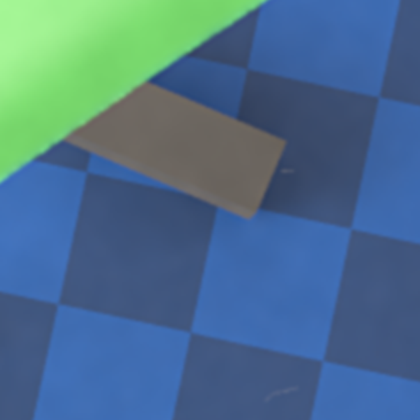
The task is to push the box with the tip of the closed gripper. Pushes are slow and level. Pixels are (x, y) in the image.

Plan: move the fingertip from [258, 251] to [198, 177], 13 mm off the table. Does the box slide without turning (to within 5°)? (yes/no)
no
